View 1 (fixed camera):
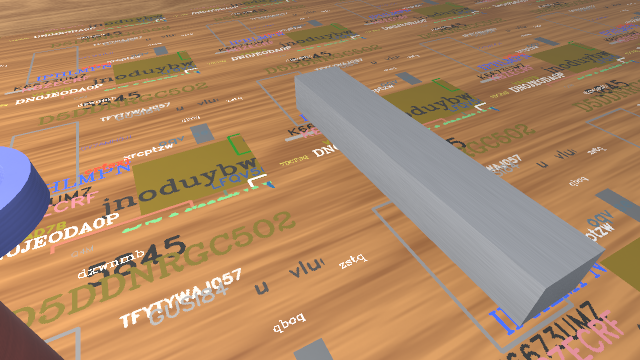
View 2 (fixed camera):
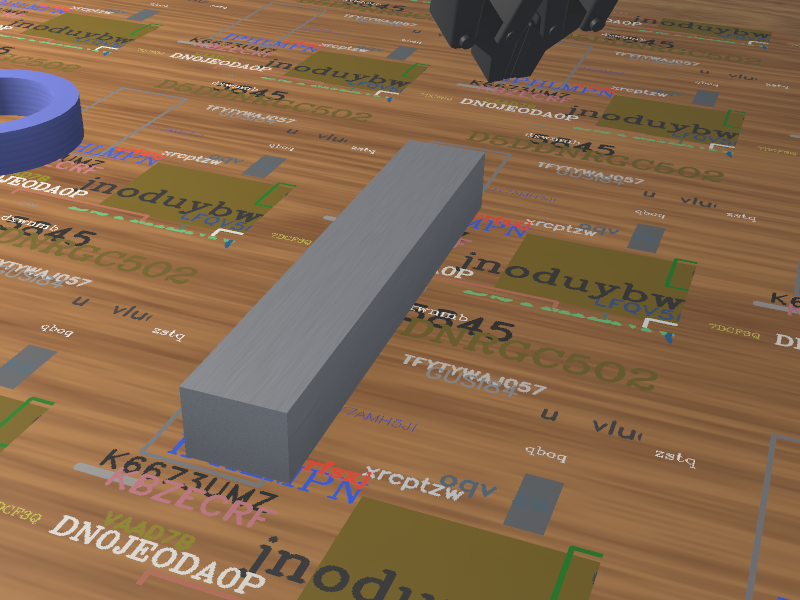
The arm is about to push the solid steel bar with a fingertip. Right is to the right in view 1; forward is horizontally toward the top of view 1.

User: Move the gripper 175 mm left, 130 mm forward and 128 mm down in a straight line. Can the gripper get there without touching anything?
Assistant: No
